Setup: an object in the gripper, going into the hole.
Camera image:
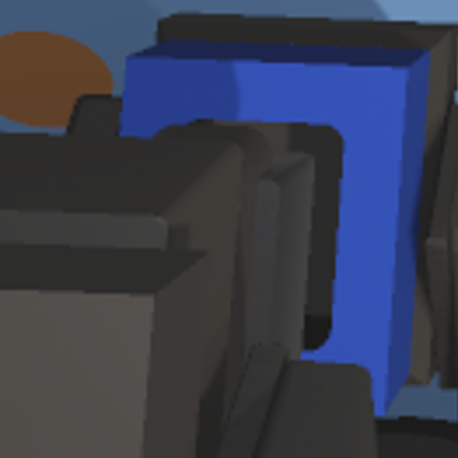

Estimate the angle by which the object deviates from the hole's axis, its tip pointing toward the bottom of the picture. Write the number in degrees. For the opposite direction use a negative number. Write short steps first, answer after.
Tip at (240, 251)
50 mm back along its center line: (20, 442)
If it were straight, that would be at (24, 442)
The difference has a component of 0.3 px toward the top of the picture
At about 19.56 px/mm, that's 0.3 / 19.56 = 0.0 mm
Its rear end leans asin(0.0 / 50) = 0° that way
So: 0

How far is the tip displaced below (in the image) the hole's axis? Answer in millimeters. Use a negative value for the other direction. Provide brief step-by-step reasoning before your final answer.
Tip at (240, 251), hole at (254, 234)
Gap along the axis ≈ 15.2 mm
Pushed straight in, it lands at (282, 214)
Its miss has a component of 19.9 px toward the top of the picture
Scale that way ≈ 12.42 px/mm
Offset = 19.9 / 12.42 = 1.6 mm
So: -1.6

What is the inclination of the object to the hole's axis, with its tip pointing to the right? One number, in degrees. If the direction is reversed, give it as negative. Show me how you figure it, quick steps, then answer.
Tip at (240, 251)
50 mm back along its center line: (20, 442)
If it were straight, that would be at (24, 442)
The difference has a component of 3.9 px to the left
At about 18.84 px/mm, that's 3.9 / 18.84 = 0.2 mm
Its rear end leans asin(0.2 / 50) = 0° that way
So: 0
